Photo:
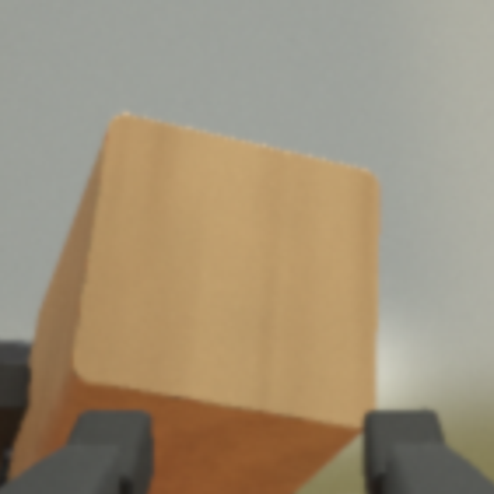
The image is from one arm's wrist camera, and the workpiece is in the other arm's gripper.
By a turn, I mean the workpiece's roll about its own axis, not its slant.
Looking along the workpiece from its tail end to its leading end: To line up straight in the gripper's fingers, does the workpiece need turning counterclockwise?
No
